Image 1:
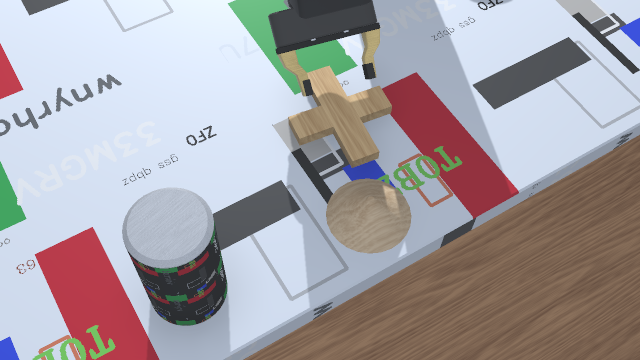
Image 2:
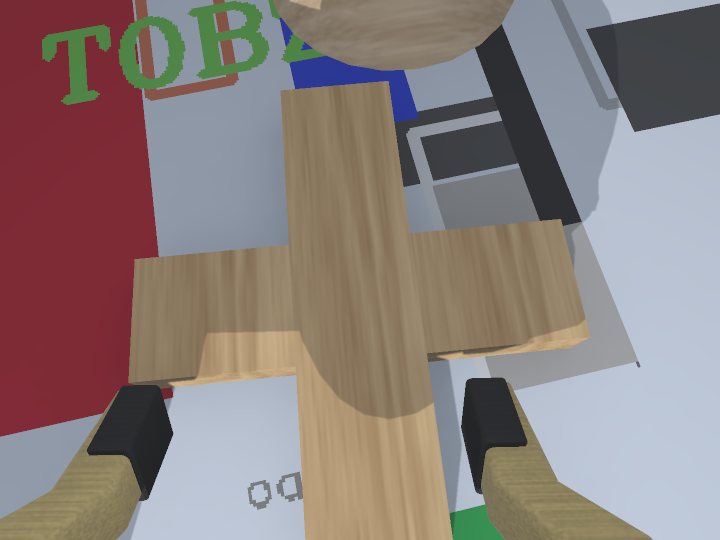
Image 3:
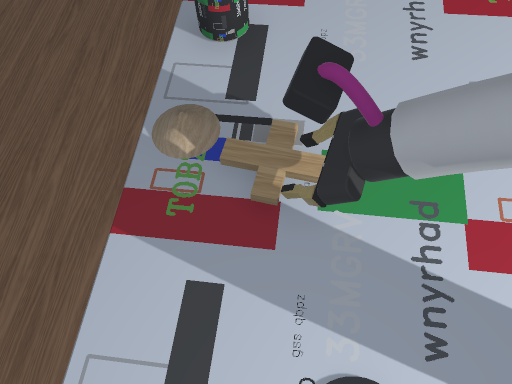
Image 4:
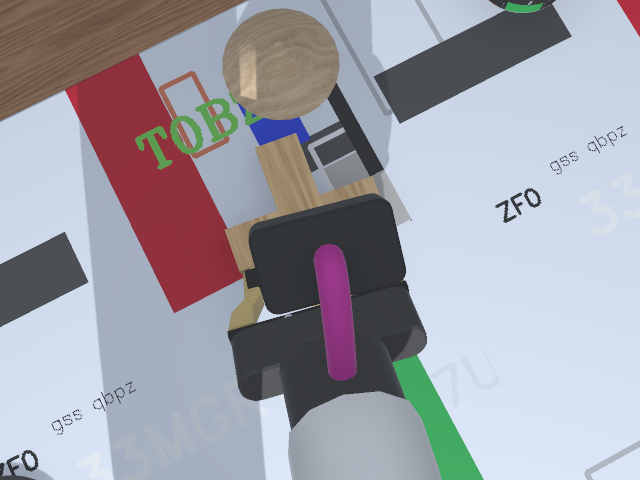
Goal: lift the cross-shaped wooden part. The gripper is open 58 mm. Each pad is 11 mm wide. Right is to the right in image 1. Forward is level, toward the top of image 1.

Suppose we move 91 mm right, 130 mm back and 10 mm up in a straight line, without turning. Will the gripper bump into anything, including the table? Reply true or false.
false
